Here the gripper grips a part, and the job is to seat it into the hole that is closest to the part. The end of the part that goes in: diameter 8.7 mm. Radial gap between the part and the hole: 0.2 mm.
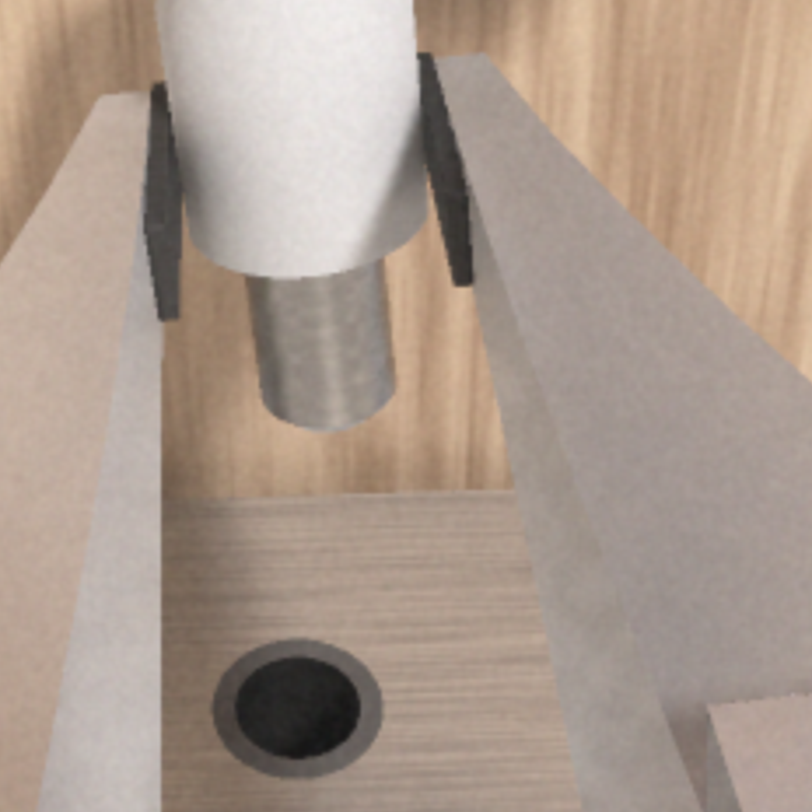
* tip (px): (330, 403)
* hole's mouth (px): (297, 706)
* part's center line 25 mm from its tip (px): (289, 47)
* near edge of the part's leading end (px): (329, 432)
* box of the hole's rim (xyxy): [235, 657, 360, 759]
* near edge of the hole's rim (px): (296, 759)
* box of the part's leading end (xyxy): [283, 376, 378, 432]
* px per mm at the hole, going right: 14.0
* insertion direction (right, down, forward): [-0.03, 0.83, 0.56]
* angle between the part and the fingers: 90 deg
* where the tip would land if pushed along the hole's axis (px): (321, 689)
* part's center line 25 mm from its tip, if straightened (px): (341, 70)
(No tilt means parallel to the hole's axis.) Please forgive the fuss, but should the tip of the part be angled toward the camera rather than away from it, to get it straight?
No
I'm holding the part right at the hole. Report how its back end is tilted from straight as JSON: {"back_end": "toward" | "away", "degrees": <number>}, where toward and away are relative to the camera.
{"back_end": "away", "degrees": 7}
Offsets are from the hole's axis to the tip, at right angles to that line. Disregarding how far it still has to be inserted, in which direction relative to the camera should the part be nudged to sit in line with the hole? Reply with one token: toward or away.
toward
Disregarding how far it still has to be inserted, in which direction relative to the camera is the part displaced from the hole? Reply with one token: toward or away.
away
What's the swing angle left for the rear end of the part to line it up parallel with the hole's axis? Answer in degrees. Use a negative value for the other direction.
-7
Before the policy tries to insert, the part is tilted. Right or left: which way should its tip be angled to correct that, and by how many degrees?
Left, 7 degrees
